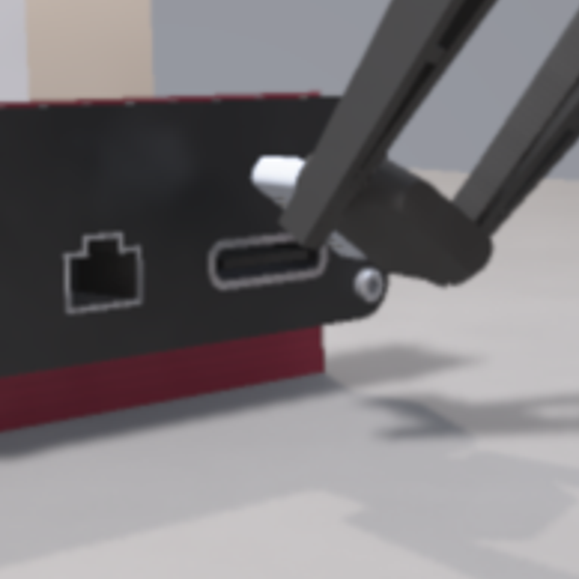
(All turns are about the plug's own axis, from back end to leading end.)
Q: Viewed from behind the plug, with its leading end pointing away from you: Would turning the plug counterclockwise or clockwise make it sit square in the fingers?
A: counterclockwise
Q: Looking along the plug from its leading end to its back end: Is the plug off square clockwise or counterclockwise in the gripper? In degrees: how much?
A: 19 degrees counterclockwise
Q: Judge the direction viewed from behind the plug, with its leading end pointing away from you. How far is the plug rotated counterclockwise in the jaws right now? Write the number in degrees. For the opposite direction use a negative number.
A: -19
